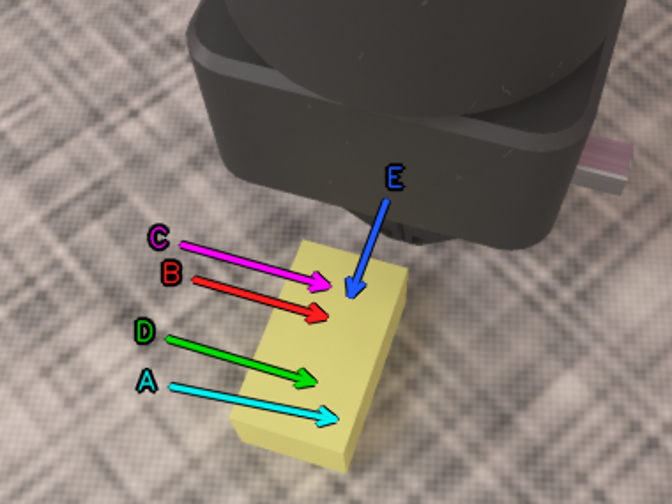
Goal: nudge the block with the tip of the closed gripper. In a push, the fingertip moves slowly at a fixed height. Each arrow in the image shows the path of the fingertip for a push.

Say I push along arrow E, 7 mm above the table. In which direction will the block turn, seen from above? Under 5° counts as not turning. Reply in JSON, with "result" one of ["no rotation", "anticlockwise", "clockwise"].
{"result": "no rotation"}
